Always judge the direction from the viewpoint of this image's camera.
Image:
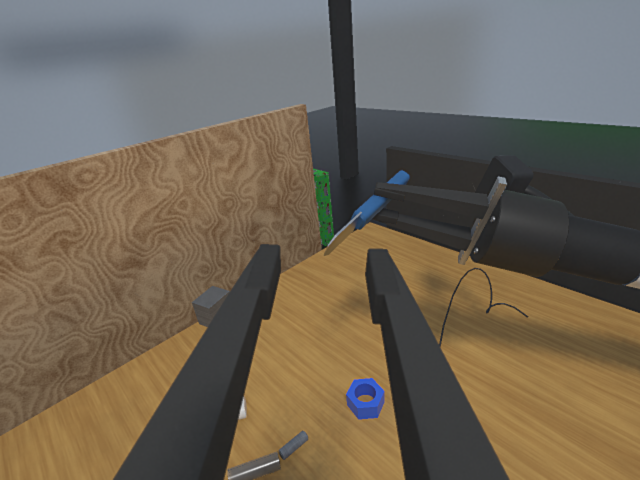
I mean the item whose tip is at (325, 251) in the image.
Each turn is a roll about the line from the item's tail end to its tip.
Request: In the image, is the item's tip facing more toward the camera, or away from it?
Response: toward
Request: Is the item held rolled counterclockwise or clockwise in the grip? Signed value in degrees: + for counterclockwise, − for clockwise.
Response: -12
